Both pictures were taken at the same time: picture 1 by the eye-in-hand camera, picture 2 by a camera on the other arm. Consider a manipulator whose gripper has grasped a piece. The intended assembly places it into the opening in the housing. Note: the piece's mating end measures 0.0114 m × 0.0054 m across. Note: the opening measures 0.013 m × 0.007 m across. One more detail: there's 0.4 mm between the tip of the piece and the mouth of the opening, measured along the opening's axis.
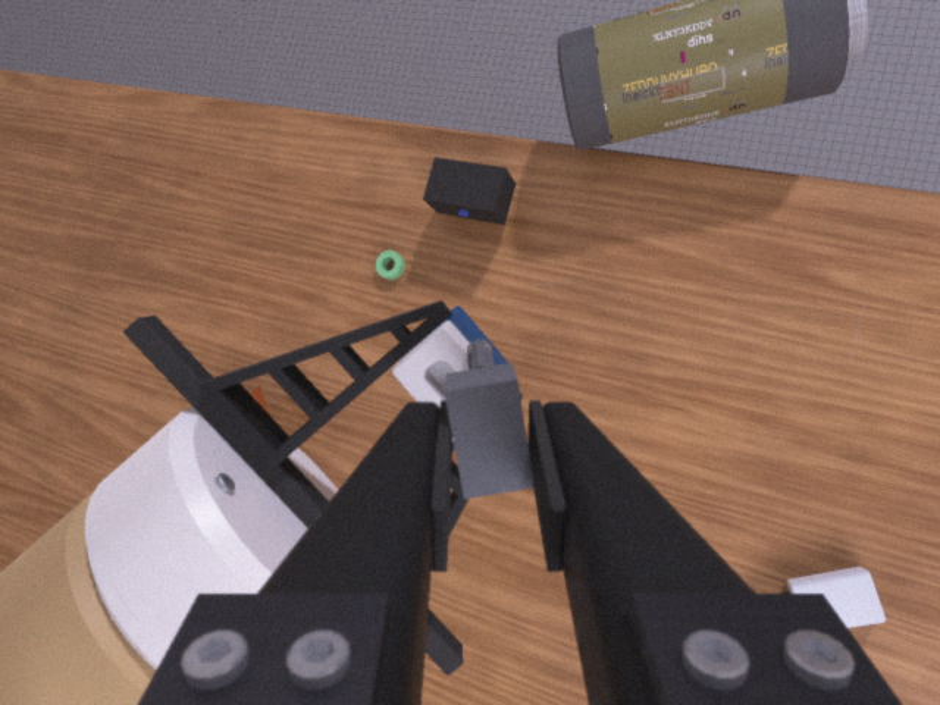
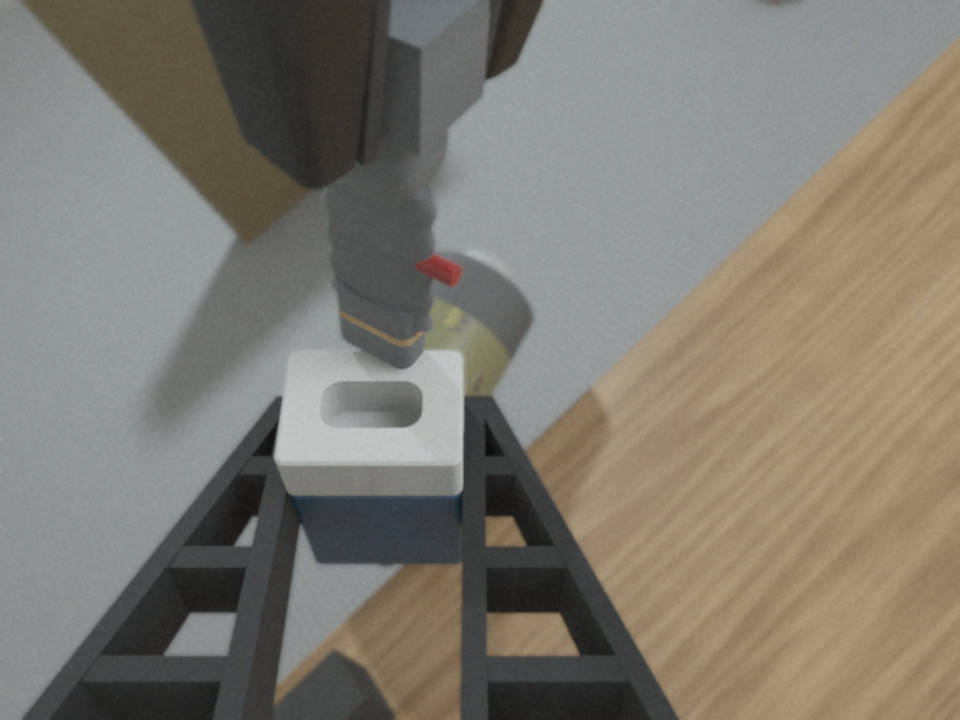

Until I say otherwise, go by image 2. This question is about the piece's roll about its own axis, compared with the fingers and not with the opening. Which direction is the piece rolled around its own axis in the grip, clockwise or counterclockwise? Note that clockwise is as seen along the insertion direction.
counterclockwise

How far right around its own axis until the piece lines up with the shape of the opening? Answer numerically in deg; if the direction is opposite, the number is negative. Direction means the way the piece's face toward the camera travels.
+31

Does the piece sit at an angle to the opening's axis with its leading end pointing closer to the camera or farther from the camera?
closer

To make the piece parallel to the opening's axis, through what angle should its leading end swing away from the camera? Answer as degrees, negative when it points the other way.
+3

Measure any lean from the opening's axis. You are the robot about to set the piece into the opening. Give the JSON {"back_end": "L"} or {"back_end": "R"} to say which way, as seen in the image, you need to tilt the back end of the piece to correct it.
{"back_end": "L"}

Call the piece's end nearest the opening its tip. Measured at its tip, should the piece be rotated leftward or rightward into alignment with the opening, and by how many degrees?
Rightward, 4°

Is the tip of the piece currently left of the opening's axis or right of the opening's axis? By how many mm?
2.7 mm right

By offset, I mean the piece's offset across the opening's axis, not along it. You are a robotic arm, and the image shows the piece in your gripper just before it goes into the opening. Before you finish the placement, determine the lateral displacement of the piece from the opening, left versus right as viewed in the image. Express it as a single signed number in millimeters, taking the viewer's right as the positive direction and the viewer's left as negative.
+2.7 mm

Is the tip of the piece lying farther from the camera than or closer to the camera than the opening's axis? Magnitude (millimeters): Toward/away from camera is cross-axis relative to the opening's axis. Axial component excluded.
9.0 mm farther

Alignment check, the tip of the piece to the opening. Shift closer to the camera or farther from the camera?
closer
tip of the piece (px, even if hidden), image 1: [481, 364]
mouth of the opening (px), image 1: [449, 386]
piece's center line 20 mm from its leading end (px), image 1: [484, 388]
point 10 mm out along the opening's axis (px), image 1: [443, 398]
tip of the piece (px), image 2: [382, 342]
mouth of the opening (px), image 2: [371, 404]
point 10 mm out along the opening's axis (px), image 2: [363, 359]
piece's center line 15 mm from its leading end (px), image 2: [379, 262]
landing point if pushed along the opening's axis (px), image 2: [382, 344]
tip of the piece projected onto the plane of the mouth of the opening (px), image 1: [481, 363]

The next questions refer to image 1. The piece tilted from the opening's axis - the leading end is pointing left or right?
left

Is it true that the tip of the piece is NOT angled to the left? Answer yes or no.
no

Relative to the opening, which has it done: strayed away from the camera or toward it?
toward

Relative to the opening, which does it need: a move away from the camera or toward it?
away
